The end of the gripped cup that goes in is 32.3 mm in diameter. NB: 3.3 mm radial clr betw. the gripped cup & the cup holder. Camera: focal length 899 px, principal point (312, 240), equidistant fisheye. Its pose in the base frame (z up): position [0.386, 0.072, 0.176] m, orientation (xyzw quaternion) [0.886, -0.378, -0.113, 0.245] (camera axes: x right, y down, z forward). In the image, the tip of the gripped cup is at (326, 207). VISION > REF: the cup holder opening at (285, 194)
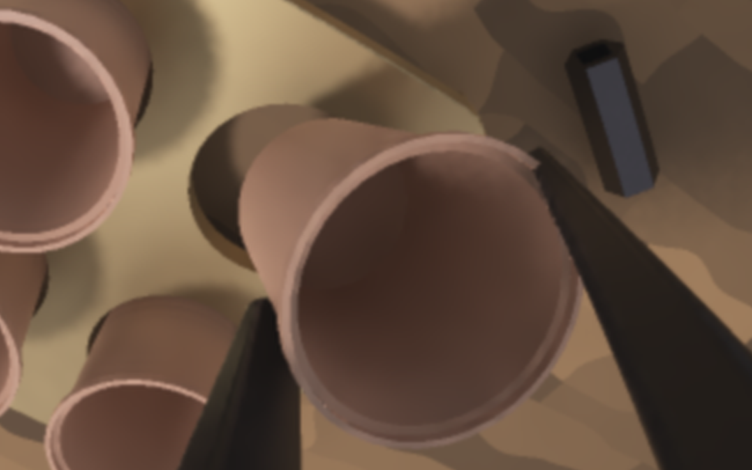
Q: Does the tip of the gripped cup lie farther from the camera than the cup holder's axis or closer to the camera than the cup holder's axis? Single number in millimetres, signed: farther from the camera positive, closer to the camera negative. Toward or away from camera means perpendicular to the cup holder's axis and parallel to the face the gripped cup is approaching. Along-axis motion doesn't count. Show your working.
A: Tip at (326, 207), cup holder at (285, 194)
Gap along the axis ≈ 14.5 mm
Pushed straight in, it lands at (326, 171)
Its miss has a component of 25.6 px closer to the camera
Scale that way ≈ 4.54 px/mm
Offset = 25.6 / 4.54 = 5.6 mm
=> -5.6
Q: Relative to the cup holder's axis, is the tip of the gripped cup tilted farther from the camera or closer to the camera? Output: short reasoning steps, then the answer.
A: Tip at (326, 207)
50 mm back along its center line: (441, 297)
If it were straight, that would be at (326, 390)
The difference has a component of 79.8 px closer to the camera
At about 6.04 px/mm, that's 79.8 / 6.04 = 13.2 mm
Its tail end leans asin(13.2 / 50) = 15° that way, so its tip points farther from the camera
=> Farther
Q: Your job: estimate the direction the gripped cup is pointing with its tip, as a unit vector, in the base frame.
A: [-0.39, 0.04, -0.92]
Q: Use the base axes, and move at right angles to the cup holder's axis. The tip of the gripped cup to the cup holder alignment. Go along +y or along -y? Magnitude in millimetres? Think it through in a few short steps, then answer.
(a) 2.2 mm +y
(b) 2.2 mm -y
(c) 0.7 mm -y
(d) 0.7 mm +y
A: Move right ≈ -7.8 mm, along [0.66, -0.75, 0.00]
Move farther from the camera ≈ 5.6 mm, along [-0.75, -0.66, 0.00]
y: -7.8 × -0.75 + 5.6 × -0.66 = 2.2 mm
=> a
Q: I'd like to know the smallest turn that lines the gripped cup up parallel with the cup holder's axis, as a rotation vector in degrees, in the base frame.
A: [-2, -23, 0]
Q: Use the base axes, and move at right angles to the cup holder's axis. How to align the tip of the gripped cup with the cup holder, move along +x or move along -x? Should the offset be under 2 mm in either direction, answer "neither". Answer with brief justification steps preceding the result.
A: Move right ≈ -7.8 mm, along [0.66, -0.75, 0.00]
Move farther from the camera ≈ 5.6 mm, along [-0.75, -0.66, 0.00]
x: -7.8 × 0.66 + 5.6 × -0.75 = -9.3 mm
=> -x
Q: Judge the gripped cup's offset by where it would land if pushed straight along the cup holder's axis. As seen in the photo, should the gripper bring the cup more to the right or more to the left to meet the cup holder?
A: It should bring it more to the left.
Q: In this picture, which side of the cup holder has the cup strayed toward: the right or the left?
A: It has strayed toward the right.
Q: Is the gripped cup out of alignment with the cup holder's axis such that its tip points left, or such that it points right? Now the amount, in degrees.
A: Left, 16°
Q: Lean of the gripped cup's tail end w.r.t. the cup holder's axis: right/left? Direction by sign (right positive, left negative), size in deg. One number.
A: 16
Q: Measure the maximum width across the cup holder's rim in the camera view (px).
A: 196 px
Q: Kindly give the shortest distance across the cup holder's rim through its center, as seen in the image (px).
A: 172 px
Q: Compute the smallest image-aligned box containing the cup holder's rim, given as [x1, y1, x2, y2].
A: [188, 104, 384, 276]
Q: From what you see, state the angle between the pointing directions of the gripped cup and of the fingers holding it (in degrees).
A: 22°
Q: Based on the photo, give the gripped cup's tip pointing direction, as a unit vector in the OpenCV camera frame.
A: [-0.28, -0.27, 0.92]
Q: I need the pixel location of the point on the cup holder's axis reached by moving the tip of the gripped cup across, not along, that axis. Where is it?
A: (282, 232)
